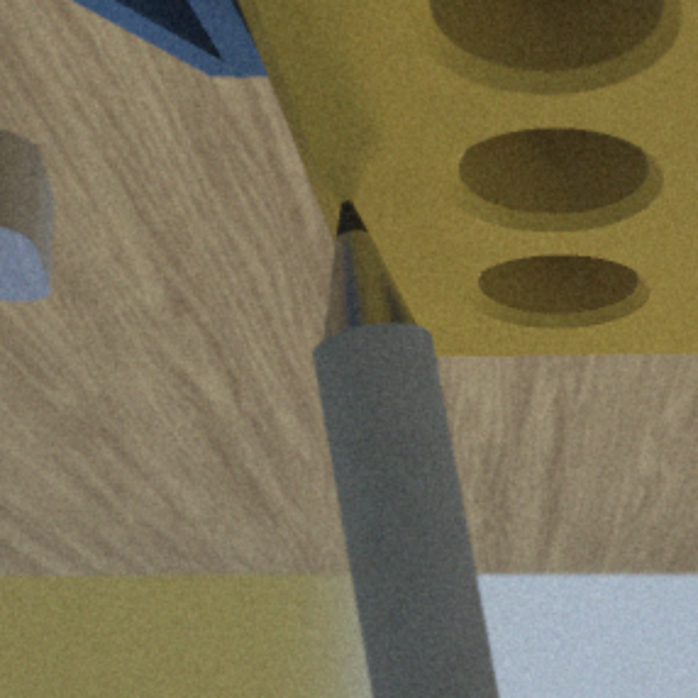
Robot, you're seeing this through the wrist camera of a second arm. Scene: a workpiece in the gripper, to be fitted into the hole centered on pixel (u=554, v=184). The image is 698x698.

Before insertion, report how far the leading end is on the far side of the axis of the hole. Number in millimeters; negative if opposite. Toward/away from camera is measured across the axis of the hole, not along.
3.5
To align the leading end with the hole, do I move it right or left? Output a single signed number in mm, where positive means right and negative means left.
14.9
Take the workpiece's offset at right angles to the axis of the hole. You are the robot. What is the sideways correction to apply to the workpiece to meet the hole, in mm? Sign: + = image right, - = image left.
+14.9 mm
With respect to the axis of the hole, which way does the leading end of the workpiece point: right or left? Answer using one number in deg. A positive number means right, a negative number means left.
-10
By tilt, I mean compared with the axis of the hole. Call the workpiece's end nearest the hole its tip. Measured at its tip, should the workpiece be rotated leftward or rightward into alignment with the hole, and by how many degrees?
Rightward, 10°
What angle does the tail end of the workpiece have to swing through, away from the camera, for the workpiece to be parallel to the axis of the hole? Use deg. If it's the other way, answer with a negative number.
-1
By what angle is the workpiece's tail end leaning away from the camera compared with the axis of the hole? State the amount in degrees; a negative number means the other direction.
1
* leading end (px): (346, 203)
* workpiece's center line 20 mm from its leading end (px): (394, 466)
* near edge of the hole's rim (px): (561, 135)
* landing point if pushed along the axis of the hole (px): (346, 200)
